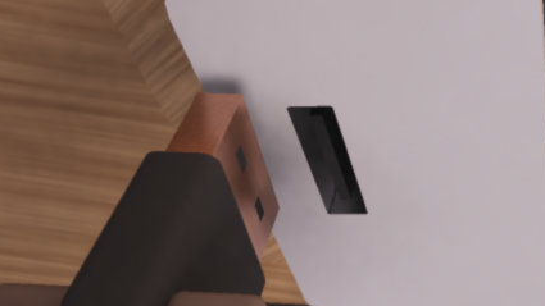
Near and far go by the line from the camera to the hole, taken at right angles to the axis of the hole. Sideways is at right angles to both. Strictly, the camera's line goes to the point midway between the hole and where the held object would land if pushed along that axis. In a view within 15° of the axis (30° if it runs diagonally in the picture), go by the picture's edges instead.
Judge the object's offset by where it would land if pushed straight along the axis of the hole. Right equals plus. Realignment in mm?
13 mm

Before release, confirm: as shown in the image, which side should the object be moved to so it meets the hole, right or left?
Right

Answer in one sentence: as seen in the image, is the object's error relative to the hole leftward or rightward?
Its error is leftward.

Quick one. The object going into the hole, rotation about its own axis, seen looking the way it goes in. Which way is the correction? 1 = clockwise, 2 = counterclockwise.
2

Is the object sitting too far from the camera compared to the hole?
No

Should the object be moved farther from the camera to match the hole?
Yes

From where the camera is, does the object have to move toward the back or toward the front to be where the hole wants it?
back
